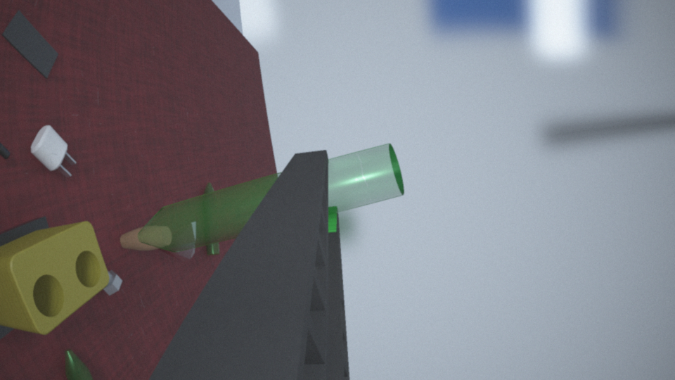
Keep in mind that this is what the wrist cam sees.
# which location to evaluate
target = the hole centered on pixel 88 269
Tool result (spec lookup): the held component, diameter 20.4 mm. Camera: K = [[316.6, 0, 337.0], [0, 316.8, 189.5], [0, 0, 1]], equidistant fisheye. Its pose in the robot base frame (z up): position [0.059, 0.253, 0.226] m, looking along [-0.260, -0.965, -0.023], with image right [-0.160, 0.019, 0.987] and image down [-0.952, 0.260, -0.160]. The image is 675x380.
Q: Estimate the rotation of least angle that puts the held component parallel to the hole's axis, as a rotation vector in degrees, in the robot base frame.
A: [1, -6, 0]

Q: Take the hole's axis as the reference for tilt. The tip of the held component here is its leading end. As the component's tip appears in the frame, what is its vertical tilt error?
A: Tip tilted down

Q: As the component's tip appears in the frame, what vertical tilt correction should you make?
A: Tip tilted up

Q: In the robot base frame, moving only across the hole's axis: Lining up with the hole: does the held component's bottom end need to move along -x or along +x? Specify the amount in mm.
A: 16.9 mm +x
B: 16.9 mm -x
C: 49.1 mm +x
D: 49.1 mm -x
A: B

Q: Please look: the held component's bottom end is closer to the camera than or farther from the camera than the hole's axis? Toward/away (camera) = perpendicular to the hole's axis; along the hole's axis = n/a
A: closer

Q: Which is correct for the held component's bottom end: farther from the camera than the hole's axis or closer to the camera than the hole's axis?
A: closer

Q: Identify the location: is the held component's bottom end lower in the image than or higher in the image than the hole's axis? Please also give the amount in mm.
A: higher, 13.4 mm

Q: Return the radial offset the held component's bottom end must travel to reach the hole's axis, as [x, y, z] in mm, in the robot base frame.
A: [-16.9, -6.4, 0.0]

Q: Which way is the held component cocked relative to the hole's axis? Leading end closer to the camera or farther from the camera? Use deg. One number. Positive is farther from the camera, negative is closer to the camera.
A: 3

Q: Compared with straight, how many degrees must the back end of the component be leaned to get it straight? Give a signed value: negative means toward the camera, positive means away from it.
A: +3°

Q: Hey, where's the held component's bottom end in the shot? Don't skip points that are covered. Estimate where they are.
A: (141,237)

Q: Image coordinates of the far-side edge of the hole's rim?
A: (100,267)

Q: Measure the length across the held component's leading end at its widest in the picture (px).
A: 11 px

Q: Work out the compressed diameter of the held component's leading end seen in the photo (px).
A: 7 px

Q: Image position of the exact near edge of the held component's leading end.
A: (137,237)

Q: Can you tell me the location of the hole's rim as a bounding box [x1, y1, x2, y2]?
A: [75, 250, 100, 287]

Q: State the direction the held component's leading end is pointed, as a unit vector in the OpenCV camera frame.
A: [-0.97, 0.25, 0.06]

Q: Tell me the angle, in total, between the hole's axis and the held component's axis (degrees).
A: 6 deg
